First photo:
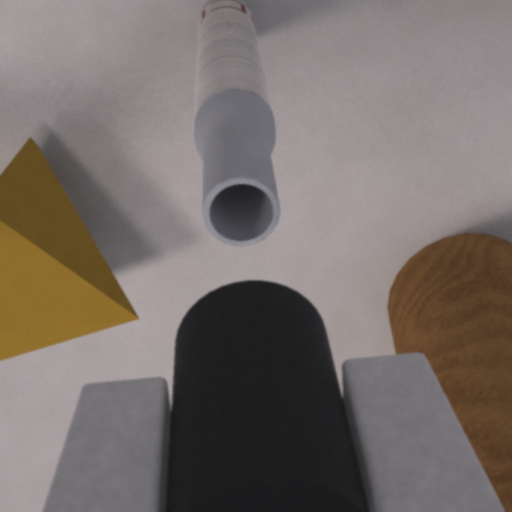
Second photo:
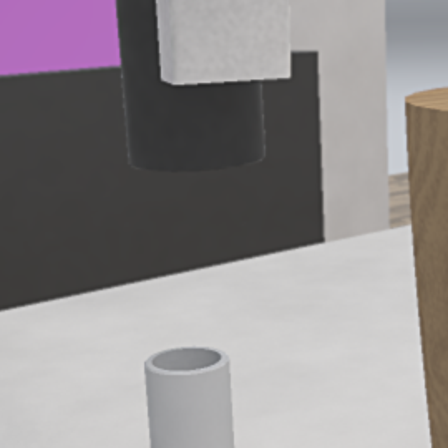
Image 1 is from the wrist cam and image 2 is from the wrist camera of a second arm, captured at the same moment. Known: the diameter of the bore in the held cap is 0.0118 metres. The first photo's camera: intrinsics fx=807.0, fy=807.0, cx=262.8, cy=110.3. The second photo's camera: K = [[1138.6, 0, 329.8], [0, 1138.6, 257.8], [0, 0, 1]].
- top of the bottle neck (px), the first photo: [241, 212]
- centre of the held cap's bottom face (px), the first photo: [251, 344]
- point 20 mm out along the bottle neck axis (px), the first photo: [248, 297]
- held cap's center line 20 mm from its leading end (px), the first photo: [264, 492]
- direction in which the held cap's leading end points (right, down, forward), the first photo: [-0.07, -0.34, 0.94]
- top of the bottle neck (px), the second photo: [186, 359]
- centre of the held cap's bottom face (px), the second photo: [197, 161]
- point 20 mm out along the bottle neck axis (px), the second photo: [176, 199]
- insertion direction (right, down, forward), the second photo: [0.03, 0.97, 0.24]
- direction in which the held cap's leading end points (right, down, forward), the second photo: [0.04, 0.97, 0.24]
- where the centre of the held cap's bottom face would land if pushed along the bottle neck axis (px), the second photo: [209, 356]
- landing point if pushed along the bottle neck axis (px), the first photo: [242, 232]

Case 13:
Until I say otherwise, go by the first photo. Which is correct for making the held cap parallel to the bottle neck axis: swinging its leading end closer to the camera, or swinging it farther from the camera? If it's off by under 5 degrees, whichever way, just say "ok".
ok

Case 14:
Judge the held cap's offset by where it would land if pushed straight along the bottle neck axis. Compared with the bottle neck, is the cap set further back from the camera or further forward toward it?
Further back
